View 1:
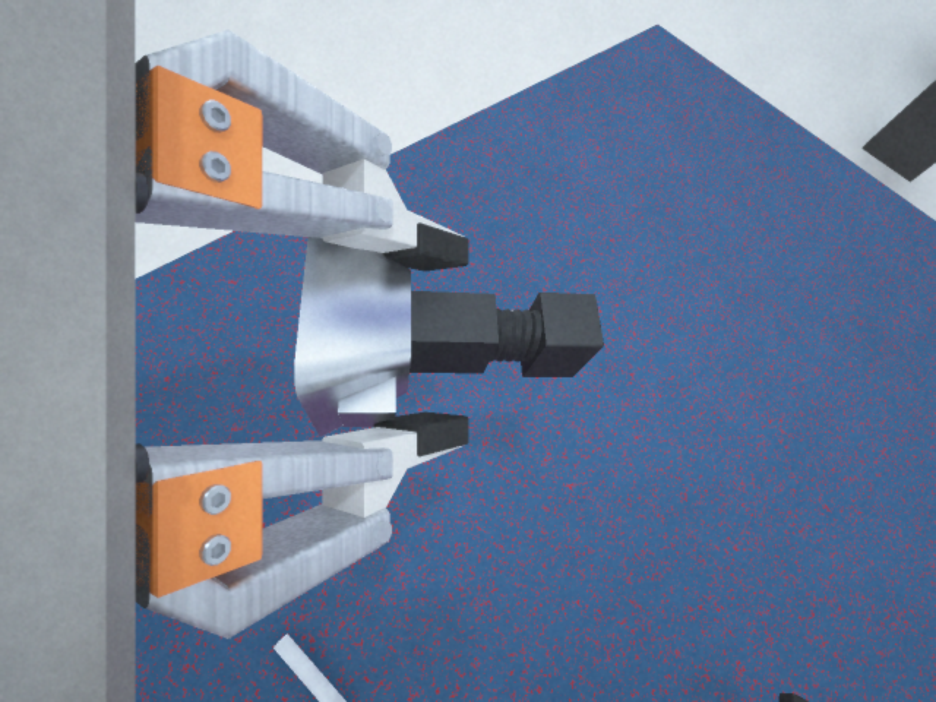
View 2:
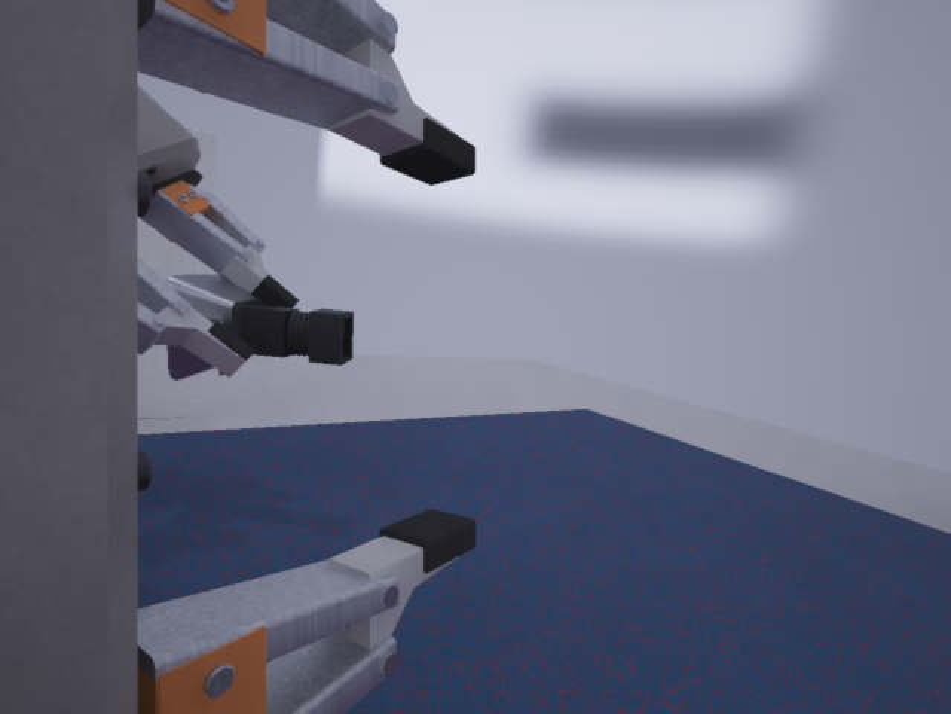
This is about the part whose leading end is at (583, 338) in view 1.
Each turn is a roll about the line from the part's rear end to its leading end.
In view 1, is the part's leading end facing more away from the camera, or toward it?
away
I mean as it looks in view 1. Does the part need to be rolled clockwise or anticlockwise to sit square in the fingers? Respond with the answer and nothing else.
clockwise
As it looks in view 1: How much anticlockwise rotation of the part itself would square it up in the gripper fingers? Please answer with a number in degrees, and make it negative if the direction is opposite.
-23
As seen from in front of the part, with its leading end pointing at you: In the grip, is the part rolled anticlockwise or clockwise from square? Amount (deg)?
23° clockwise
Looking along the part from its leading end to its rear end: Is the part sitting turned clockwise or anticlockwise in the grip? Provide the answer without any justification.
clockwise
